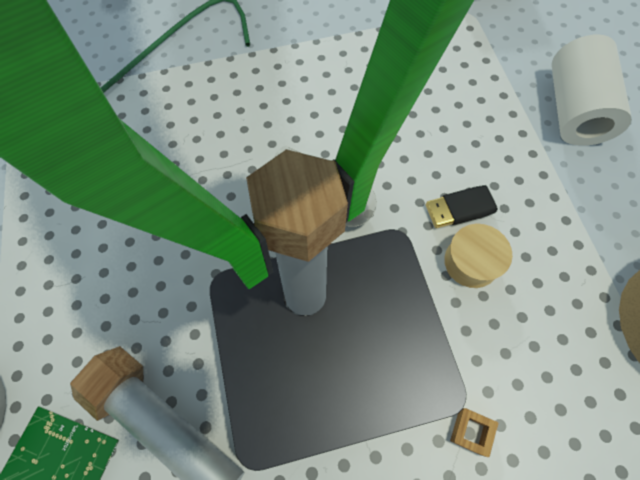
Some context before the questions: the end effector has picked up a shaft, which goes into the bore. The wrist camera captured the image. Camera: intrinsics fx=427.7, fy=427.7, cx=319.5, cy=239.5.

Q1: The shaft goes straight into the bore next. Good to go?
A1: Not yet. Swing the shaft's tail end 3° to the left and 5° toward the viewer, pivoting on its tip. Move the shaft 0.9 mm away from the viewer. Then guide it straight in.
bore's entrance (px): (304, 295)
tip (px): (305, 295)
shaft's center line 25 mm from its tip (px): (303, 274)
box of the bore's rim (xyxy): [283, 274, 325, 315]
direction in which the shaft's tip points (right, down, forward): [0.00, 0.47, 0.88]
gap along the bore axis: 2.0 mm
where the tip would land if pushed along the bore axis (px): (305, 296)
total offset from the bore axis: 1.0 mm
